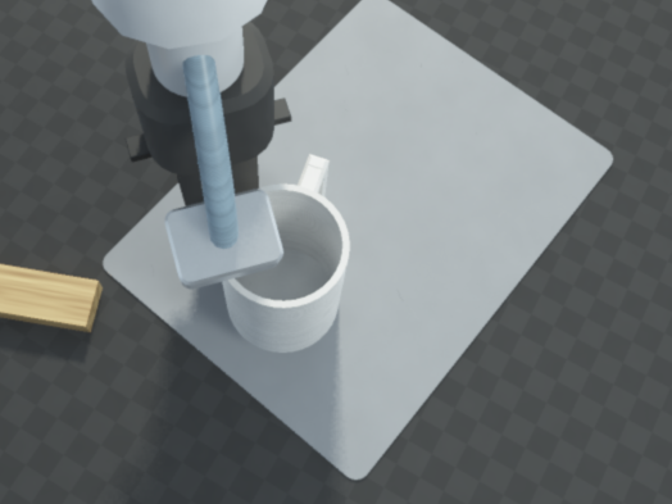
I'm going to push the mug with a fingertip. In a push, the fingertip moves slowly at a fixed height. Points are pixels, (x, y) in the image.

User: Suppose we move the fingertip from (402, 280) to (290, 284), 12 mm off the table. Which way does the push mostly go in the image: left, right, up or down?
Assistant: left

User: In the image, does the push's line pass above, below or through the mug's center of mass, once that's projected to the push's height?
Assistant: Through it

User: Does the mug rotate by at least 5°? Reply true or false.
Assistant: false
